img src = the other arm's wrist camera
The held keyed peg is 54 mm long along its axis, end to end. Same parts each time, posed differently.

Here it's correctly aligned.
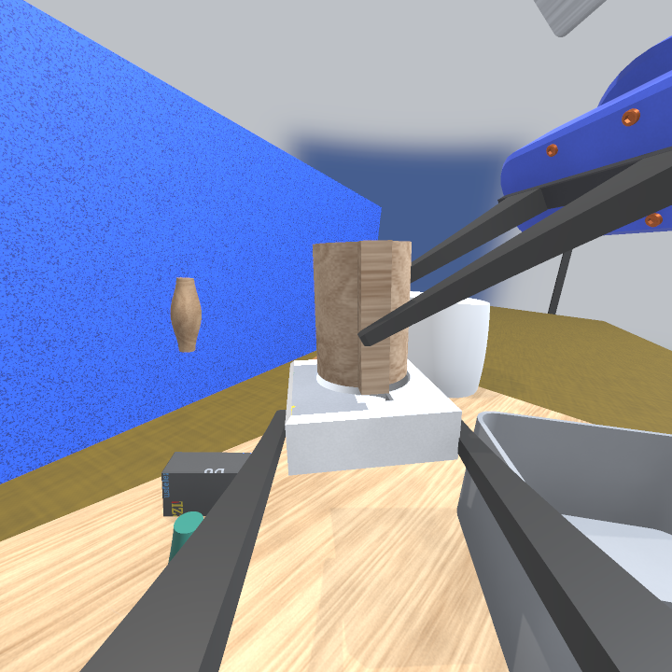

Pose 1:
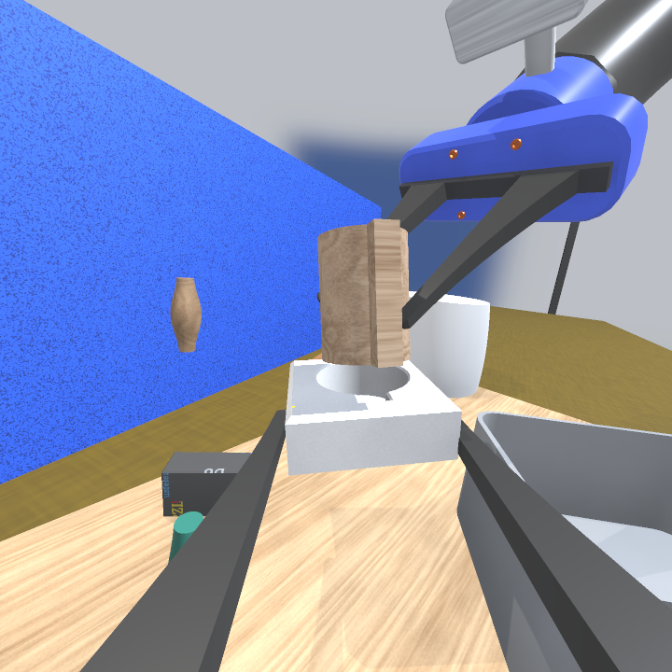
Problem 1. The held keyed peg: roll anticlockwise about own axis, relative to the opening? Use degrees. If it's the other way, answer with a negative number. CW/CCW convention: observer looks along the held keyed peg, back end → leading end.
+9.4
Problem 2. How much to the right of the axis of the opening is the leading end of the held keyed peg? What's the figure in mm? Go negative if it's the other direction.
+1.8
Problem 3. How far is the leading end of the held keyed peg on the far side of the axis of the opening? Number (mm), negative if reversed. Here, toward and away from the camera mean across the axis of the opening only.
+3.6
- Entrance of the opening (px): (361, 374)
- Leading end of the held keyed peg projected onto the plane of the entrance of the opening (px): (365, 371)
